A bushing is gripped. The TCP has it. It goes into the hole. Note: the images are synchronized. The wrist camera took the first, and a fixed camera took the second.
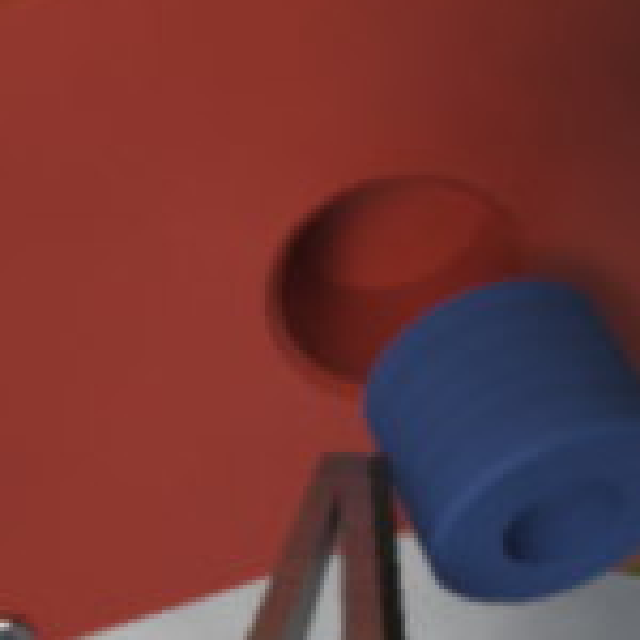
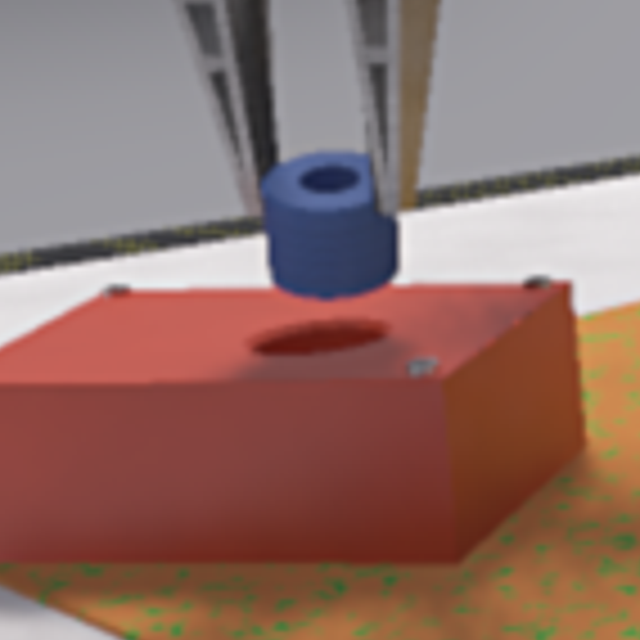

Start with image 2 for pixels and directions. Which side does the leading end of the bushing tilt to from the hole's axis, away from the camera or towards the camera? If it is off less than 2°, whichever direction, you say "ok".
Away
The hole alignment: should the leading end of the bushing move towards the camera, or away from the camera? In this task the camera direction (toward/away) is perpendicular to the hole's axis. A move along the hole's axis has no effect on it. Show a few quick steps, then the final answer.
Image 2: leading end at (334,268), hole at (318,336)
Image 1: leading end at (484,375), hole at (402,297)
Let g be the gap along the axis, d the offset away from image 2's camera, and s the offset to the right in image 2
s ≈ 4.3 mm
In image 2 it looks 12.5 mm out along the axis: 0.97 g + 0.22 d = 12.5
In image 1 it looks 9.2 mm out along the axis: 0.56 g - 0.7 d - 0.43 s = 9.2
Solving: g = 13.9 mm, d = -4.6 mm
Answer: Away
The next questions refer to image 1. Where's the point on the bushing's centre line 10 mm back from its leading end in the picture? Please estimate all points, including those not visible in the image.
(524,451)
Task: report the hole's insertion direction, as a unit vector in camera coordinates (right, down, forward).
[-0.07, -0.60, 0.80]
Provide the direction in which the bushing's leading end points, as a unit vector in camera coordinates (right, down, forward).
[-0.29, -0.71, 0.64]
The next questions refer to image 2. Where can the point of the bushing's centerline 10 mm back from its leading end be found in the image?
(332,221)
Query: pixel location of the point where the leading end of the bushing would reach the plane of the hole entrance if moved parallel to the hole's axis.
(341,339)
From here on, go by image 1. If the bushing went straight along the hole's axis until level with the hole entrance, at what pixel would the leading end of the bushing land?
(462,297)
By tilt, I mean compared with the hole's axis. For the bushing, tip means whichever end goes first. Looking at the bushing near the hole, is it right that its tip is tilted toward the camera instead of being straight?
Yes
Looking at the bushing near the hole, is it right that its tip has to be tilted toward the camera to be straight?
No
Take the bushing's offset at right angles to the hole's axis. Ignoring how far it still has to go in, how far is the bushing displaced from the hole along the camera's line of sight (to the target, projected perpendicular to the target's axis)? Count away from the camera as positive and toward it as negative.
+1.9 mm
